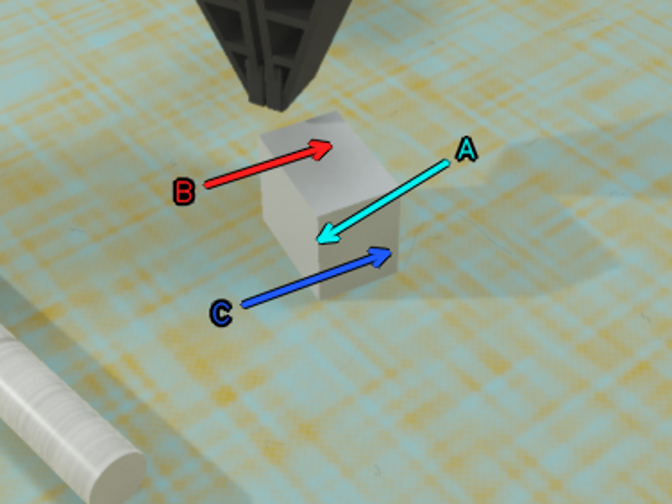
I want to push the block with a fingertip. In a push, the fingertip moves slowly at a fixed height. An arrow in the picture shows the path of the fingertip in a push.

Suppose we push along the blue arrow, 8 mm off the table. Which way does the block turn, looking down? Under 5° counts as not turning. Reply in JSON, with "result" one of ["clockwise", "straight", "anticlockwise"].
{"result": "anticlockwise"}
